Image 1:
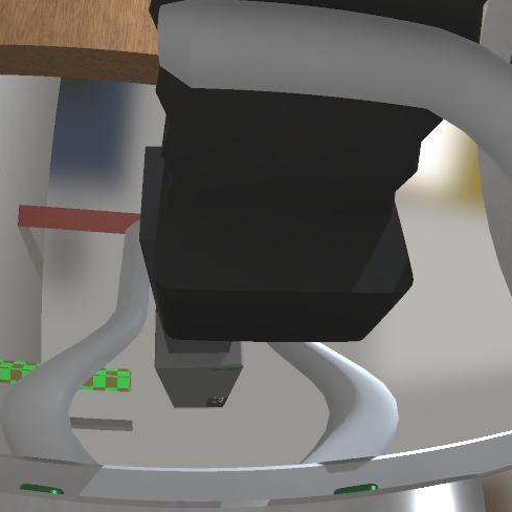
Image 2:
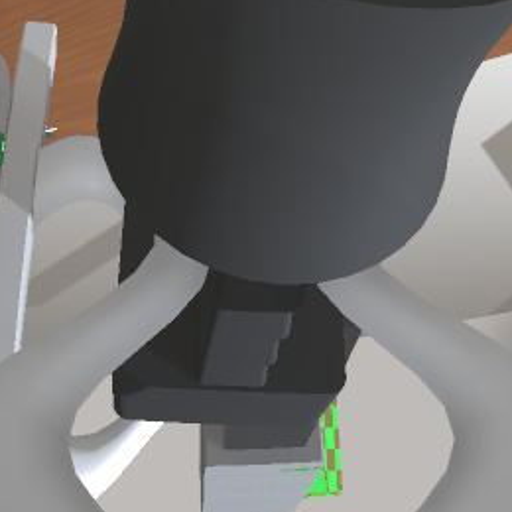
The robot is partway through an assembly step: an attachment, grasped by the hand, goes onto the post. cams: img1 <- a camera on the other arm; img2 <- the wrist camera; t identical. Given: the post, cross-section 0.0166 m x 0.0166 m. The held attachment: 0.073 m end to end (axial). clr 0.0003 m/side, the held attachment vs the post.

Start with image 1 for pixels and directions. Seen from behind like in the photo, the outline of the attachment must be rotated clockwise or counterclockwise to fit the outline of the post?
counterclockwise

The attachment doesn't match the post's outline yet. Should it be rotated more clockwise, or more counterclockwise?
It should be rotated more counterclockwise.

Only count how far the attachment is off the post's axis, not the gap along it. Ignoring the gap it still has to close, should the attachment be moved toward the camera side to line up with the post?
No

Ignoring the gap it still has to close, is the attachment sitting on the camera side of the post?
Yes

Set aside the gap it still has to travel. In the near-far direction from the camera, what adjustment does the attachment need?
Move it farther from the camera.

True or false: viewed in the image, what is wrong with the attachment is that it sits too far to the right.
True

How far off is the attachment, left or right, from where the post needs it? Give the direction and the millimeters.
10 mm right

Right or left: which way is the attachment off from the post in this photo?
It's off to the right.

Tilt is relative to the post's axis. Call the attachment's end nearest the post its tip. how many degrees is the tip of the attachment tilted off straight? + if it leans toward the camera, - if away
+4°

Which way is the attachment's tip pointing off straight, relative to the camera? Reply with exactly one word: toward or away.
toward
